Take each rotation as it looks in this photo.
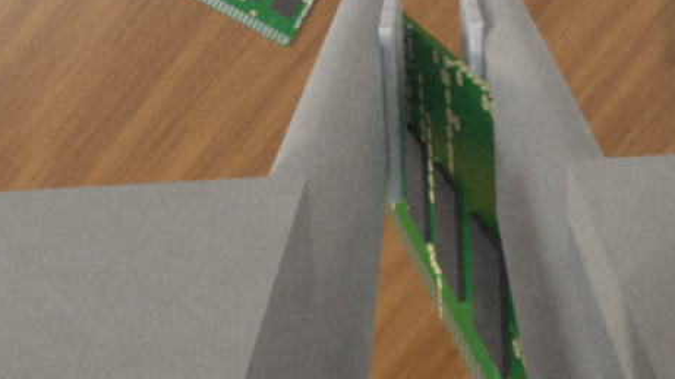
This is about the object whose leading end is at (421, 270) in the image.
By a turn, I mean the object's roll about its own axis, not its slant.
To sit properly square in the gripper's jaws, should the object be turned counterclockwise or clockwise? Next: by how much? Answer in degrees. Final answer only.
clockwise, 16°
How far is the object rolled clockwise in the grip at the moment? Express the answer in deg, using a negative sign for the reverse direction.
-16
